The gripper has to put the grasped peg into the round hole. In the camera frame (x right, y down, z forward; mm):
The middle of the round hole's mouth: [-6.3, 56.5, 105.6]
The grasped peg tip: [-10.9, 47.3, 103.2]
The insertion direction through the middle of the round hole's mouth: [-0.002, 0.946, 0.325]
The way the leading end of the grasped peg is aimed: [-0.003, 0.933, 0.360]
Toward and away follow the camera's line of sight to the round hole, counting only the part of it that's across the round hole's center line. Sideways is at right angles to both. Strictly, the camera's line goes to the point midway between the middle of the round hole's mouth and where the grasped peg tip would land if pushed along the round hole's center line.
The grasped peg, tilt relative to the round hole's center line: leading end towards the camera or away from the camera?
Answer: away

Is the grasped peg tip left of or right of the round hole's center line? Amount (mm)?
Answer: 4.4 mm left

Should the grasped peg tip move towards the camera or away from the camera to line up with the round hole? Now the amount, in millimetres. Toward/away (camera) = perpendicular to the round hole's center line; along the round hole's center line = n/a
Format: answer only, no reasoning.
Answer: 1.2 mm towards
